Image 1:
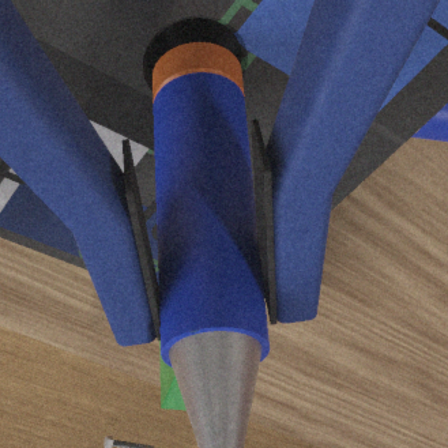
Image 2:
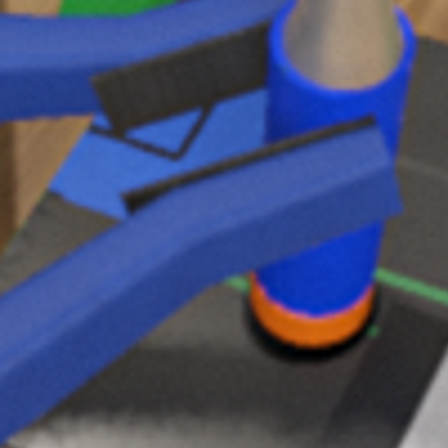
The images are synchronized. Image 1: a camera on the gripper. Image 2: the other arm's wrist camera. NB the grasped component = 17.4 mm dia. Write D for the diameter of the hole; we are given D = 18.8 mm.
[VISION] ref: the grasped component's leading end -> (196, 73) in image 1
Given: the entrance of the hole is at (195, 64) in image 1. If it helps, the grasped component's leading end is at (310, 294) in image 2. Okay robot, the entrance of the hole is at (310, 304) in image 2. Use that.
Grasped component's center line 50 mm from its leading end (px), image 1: (211, 295)
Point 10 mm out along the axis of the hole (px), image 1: (200, 95)
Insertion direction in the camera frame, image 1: [-0.09, -0.78, 0.62]
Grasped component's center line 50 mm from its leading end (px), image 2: (336, 92)
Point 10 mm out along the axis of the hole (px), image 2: (301, 267)
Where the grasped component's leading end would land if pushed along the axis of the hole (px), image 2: (312, 303)
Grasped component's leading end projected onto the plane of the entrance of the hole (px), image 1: (195, 65)
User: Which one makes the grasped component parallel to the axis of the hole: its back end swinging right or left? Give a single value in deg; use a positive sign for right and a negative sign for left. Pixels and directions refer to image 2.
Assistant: -10.3
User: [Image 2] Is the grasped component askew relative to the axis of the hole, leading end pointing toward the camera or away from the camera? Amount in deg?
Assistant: Away, 3.8°
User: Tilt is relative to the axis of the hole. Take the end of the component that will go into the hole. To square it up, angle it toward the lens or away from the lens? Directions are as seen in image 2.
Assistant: Toward the lens
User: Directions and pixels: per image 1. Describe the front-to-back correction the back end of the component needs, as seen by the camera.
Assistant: Leaning toward the camera
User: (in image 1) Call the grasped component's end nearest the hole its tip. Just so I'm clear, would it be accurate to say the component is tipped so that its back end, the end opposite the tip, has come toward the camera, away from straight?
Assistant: No
